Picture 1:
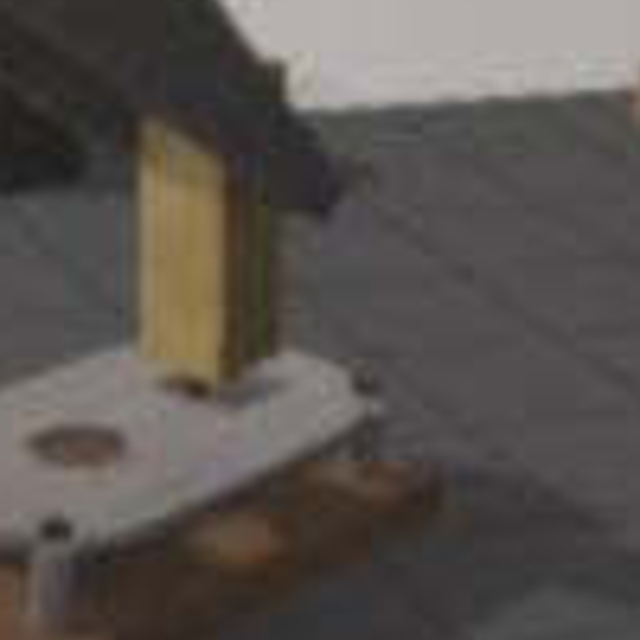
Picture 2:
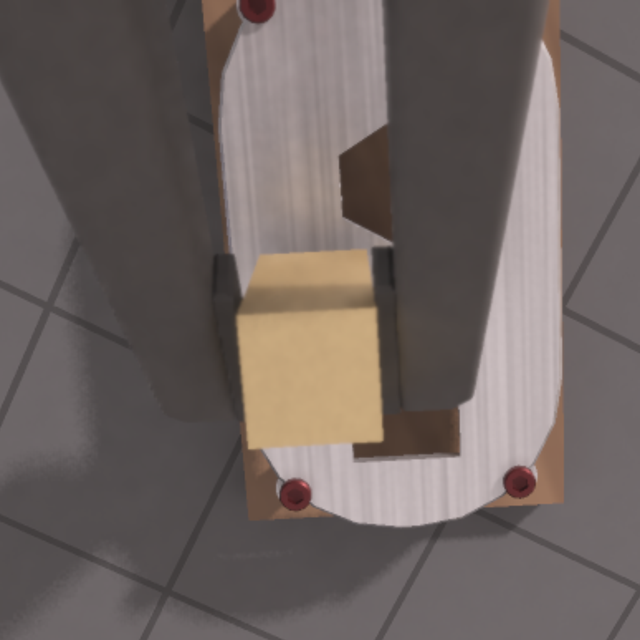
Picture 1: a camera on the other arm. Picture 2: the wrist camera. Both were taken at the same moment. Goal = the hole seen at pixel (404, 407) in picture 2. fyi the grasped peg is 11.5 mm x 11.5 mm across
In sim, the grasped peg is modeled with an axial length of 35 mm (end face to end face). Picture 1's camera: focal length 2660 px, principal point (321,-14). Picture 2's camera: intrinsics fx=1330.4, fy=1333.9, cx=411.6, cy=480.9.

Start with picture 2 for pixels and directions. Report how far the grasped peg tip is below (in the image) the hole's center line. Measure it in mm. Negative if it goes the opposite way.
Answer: -14.5

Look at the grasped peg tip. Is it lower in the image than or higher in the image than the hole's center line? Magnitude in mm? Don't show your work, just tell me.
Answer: higher, 14.5 mm

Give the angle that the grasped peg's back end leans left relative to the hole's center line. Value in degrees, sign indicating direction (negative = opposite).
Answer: -0.8

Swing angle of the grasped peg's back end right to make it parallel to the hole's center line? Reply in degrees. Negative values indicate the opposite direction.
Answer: -0.8

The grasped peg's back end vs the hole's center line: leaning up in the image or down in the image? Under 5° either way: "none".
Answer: none
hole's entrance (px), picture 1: (224,385)
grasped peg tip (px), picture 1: (210,357)
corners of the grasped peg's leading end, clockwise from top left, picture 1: (139,359), (202,333), (280,355), (218,383)
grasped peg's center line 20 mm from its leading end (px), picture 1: (213,189)
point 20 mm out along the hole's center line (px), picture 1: (230,227)
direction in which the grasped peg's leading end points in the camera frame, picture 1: [-0.02, 0.98, 0.22]
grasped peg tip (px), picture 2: (316,304)
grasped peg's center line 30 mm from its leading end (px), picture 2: (312,366)
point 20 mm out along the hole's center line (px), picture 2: (411,458)
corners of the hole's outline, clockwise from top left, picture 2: (346,357), (457,351), (461,456), (353,462)
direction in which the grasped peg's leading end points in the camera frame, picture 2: [-0.05, -0.30, 0.95]
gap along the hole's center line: 9.9 mm
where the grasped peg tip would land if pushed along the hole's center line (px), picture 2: (319,288)
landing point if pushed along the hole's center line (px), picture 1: (207,439)
